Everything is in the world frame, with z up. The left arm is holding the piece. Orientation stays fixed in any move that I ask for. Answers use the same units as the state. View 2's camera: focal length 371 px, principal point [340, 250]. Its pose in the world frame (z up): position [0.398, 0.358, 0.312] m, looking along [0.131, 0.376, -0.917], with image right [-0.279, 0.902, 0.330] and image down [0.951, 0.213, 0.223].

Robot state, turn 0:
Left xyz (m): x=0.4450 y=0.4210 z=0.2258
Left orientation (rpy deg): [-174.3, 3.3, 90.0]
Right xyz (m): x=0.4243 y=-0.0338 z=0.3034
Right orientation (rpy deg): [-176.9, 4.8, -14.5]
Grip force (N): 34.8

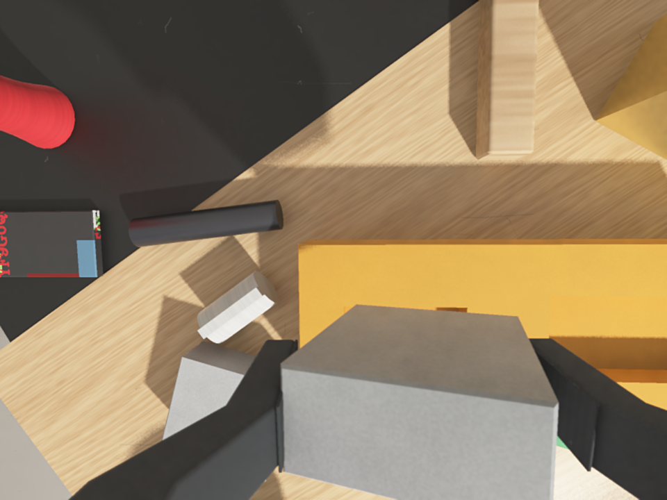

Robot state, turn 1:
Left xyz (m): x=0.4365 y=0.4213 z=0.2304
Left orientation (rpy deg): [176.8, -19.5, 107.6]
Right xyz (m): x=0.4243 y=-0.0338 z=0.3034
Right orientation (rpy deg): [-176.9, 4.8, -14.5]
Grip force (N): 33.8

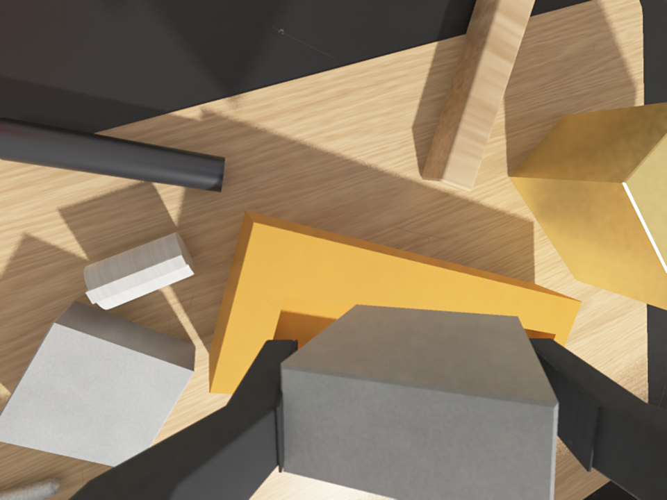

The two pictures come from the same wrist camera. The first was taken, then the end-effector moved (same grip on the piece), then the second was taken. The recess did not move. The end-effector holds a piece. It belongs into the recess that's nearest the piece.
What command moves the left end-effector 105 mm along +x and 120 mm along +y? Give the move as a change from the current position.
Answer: x=0.1050 y=0.1200 z=0.0000
